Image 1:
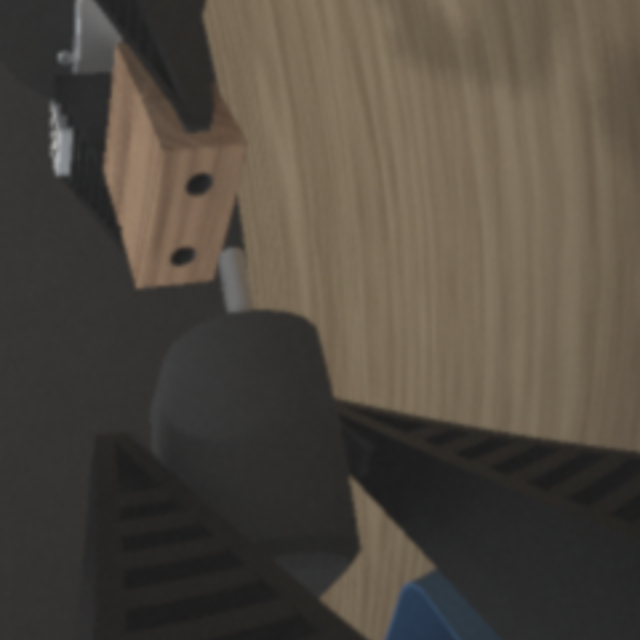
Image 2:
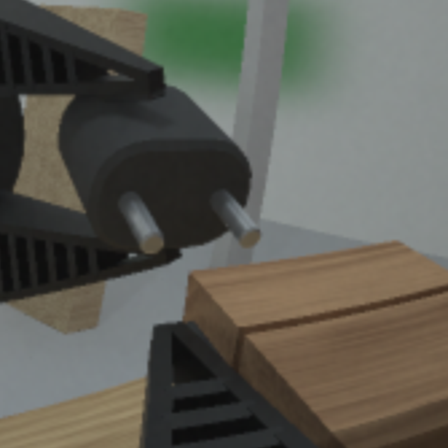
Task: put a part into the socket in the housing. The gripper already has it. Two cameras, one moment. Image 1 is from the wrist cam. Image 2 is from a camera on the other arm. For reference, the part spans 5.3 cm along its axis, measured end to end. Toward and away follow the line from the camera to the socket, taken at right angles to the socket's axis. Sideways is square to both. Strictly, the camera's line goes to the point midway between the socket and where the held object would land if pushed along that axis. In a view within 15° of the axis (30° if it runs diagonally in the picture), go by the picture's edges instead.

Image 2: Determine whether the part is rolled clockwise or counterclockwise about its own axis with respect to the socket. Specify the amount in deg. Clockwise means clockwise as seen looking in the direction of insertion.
Counterclockwise, 2 degrees
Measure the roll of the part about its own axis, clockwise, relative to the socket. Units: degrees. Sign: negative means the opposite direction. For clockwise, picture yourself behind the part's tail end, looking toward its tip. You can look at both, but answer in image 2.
-2
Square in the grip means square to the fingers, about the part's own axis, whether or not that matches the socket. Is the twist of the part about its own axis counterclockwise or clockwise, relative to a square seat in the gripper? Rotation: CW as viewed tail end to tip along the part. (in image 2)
Counterclockwise
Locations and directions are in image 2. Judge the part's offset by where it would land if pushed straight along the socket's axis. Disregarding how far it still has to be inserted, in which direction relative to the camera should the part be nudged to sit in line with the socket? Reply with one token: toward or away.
away
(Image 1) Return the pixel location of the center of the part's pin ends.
(220, 294)
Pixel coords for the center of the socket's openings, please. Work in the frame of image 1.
(191, 222)
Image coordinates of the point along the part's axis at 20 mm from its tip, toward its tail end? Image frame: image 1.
(234, 391)
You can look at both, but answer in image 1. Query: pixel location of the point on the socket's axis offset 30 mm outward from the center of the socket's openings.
(233, 339)
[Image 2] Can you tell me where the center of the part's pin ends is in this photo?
(203, 242)
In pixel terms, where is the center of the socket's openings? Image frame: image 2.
(290, 307)
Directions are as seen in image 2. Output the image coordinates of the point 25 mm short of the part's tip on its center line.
(162, 181)
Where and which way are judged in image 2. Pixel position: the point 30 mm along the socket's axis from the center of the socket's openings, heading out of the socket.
(216, 238)
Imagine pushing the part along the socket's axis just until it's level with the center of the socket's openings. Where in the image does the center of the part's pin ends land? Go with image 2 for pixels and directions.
(262, 300)
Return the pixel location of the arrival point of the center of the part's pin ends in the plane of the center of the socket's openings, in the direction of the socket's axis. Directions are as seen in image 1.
(185, 202)
